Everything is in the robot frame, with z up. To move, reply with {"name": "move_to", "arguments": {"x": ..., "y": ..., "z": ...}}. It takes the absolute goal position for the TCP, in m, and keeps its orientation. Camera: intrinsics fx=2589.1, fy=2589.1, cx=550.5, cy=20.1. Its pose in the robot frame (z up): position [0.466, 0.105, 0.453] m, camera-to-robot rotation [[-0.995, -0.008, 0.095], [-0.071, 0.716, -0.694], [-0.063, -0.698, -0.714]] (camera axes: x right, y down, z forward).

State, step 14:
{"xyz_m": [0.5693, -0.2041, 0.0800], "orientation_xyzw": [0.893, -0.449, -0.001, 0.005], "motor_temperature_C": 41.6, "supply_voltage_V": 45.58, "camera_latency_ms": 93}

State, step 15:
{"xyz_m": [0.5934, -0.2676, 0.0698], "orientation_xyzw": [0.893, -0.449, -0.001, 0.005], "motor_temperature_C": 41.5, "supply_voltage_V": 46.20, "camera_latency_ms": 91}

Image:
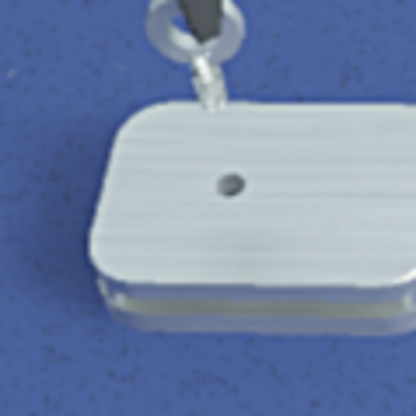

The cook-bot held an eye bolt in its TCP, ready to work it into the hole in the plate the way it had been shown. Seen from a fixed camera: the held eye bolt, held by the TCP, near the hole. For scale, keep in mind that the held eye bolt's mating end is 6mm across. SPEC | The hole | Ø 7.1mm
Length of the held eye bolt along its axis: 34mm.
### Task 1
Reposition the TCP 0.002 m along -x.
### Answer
{"name": "move_to", "arguments": {"x": 0.5914, "y": -0.2676, "z": 0.0698}}

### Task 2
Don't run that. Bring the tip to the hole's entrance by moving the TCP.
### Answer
{"name": "move_to", "arguments": {"x": 0.5932, "y": -0.2656, "z": 0.0437}}
